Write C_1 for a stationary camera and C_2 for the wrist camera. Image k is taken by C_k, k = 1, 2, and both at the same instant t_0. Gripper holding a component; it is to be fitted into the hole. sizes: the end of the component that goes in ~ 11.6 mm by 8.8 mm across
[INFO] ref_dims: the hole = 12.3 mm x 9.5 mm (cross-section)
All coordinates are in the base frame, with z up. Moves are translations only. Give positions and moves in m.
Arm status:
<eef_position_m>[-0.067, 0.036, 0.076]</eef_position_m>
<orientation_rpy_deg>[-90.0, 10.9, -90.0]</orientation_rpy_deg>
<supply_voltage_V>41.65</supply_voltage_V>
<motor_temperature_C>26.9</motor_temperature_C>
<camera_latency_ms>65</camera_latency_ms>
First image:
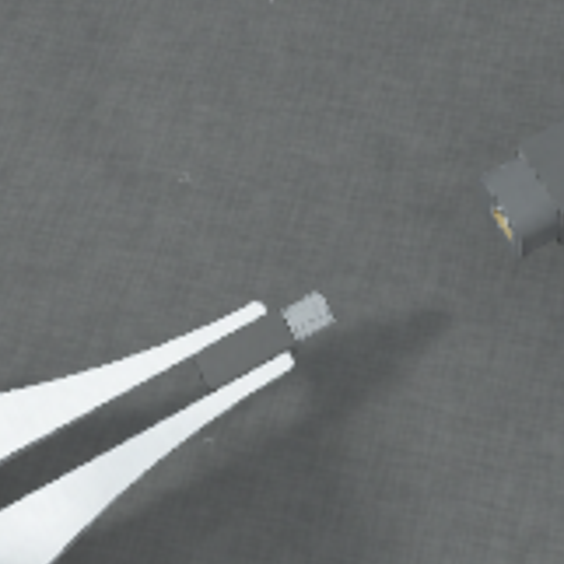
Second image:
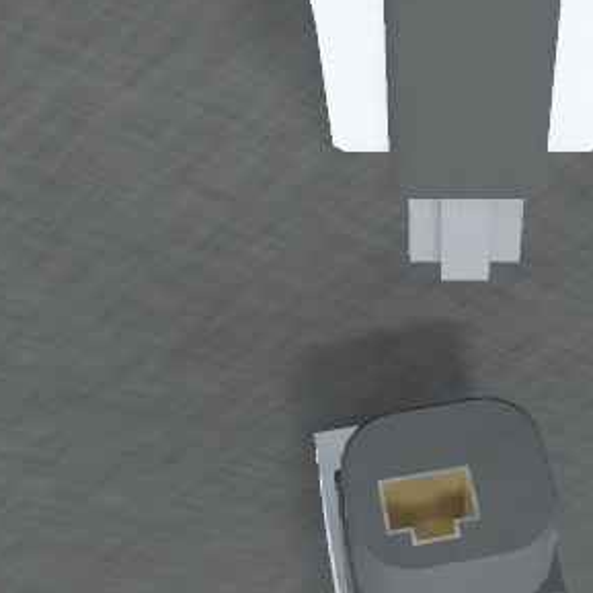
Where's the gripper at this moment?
[-0.067, 0.036, 0.076]
